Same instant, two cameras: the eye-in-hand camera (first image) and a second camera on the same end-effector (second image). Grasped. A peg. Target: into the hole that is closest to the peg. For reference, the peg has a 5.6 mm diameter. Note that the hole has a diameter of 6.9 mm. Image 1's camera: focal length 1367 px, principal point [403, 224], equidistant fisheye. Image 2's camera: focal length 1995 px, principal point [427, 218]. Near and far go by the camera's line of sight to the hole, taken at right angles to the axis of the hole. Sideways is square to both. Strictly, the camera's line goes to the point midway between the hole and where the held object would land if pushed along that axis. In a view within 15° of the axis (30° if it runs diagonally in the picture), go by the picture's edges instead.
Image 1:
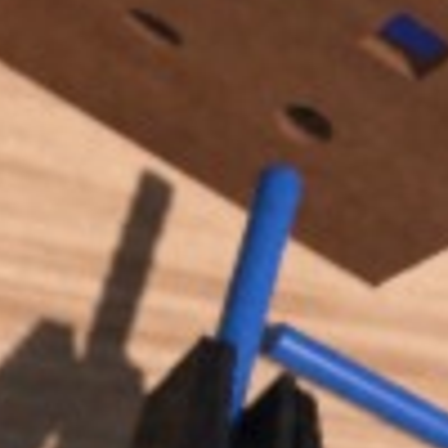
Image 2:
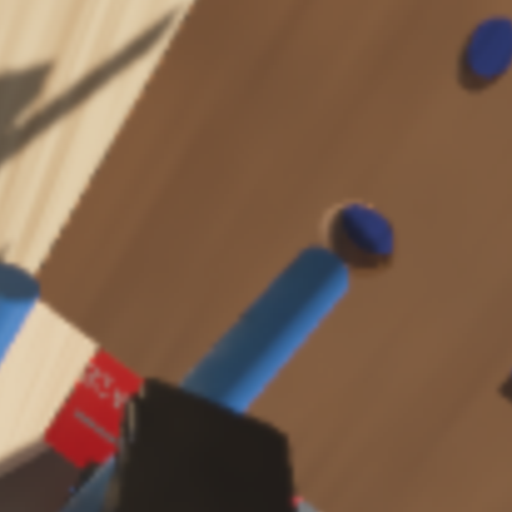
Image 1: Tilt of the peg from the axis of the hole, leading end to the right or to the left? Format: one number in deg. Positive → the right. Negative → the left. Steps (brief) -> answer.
Leading end at [281, 176]
20 mm back along its center line: [245, 309]
If it were straight, that would be at [235, 305]
The difference has a component of 10.5 px to the right
At about 8.13 px/mm, that's 10.5 / 8.13 = 1.3 mm
Its tail end leans asin(1.3 / 20) = 4° that way, so its leading end points to the left
Answer: -4
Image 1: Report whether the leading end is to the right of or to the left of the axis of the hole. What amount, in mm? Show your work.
Leading end at [281, 176], hole at [304, 125]
Gap along the axis ≈ 8.8 mm
Pushed straight in, it lands at [300, 124]
Its miss has a component of 4.1 px to the left
Scale that way ≈ 7.46 px/mm
Offset = 4.1 / 7.46 = 0.5 mm
Answer: 0.5 mm left
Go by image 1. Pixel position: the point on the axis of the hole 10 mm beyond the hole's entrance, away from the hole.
[283, 184]
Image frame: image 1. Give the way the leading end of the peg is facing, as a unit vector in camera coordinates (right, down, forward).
[0.18, -0.84, 0.52]
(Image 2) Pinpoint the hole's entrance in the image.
[358, 239]
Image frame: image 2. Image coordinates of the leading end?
[322, 271]
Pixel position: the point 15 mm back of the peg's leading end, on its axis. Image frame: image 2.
[252, 351]
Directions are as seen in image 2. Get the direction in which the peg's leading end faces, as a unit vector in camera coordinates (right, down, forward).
[0.37, -0.44, 0.82]
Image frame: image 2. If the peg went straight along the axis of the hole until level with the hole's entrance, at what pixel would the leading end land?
[356, 234]
